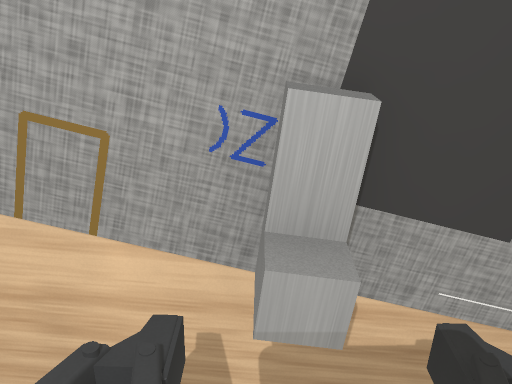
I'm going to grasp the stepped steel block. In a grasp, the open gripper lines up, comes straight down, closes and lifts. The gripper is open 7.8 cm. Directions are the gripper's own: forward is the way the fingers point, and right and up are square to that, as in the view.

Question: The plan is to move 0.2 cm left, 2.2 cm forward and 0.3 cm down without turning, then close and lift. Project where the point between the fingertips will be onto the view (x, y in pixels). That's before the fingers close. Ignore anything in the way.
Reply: (295, 306)

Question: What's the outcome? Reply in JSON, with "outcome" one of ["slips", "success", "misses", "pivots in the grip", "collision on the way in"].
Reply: {"outcome": "success"}
